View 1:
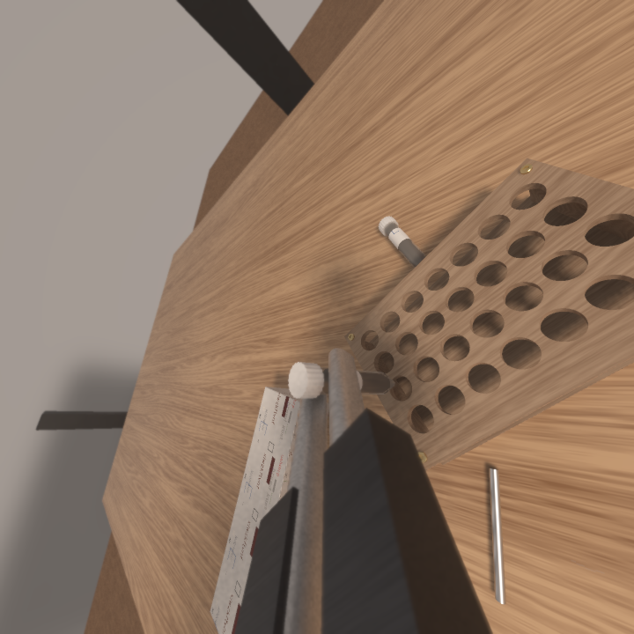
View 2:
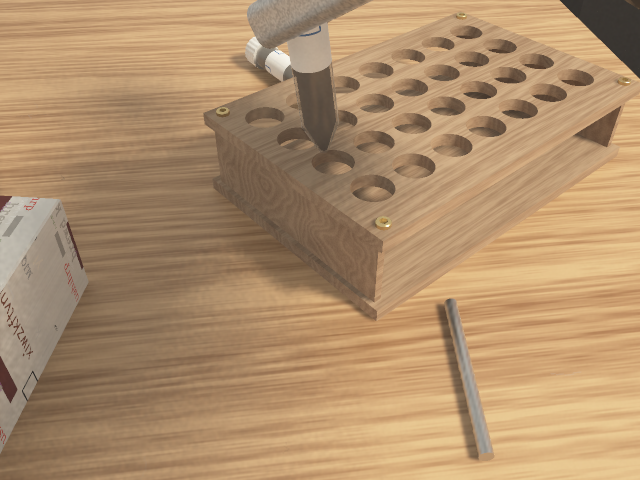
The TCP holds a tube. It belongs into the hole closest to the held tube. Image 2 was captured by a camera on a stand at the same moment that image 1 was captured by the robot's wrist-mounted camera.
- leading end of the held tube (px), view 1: [392, 383]
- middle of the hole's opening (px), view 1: [400, 388]
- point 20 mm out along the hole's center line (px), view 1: [383, 385]
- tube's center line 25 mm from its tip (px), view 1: [365, 382]
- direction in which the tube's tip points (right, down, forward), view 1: [0.79, 0.18, 0.58]
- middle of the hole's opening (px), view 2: [333, 162]
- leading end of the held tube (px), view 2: [324, 150]
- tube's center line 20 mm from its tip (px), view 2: [317, 101]
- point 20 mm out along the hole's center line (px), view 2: [333, 111]
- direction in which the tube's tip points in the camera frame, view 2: [0.11, 0.69, 0.72]
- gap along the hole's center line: 4 mm
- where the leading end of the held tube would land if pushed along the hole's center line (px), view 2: [324, 158]
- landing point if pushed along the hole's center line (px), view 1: [395, 384]
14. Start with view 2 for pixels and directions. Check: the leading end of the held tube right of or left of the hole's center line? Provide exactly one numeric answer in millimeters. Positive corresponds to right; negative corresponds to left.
-3
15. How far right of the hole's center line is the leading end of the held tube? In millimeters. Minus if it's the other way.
-3
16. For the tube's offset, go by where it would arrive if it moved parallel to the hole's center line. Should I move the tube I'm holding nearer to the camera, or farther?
I should move it nearer.
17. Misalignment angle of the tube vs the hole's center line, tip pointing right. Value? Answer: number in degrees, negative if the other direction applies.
+7
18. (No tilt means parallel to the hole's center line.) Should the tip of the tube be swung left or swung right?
It should be swung left.
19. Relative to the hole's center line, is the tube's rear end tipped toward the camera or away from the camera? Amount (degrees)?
toward, 5 deg
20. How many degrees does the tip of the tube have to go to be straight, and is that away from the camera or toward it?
5°, toward the camera
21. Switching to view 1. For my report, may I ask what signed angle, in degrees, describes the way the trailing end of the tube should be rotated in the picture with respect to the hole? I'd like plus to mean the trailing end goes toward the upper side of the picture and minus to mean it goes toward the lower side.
+5°
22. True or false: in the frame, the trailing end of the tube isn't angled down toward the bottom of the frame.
False
